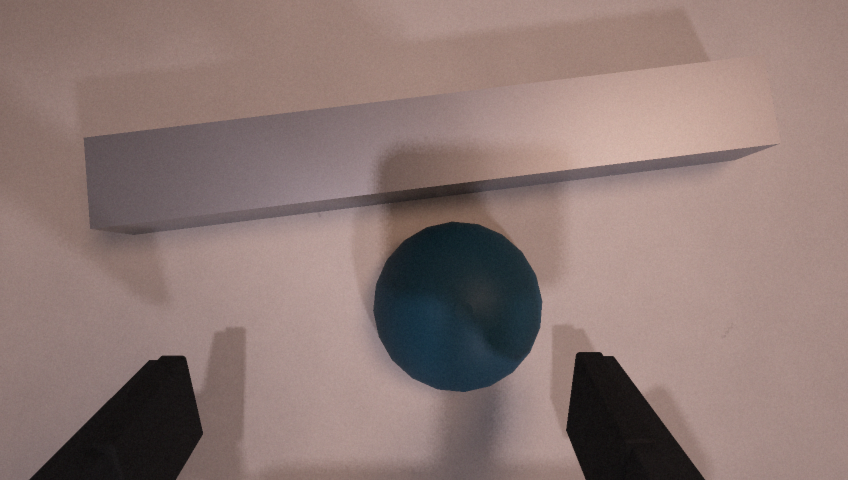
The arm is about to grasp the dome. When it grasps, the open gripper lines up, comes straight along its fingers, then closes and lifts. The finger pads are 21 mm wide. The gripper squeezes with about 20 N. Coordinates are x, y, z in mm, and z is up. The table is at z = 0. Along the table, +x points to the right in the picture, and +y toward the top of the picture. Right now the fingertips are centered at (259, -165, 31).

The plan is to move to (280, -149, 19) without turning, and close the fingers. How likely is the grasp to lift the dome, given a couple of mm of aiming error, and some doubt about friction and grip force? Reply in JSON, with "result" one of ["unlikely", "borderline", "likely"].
{"result": "unlikely"}

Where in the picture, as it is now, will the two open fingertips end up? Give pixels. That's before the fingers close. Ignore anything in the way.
(299, 321) and (632, 318)
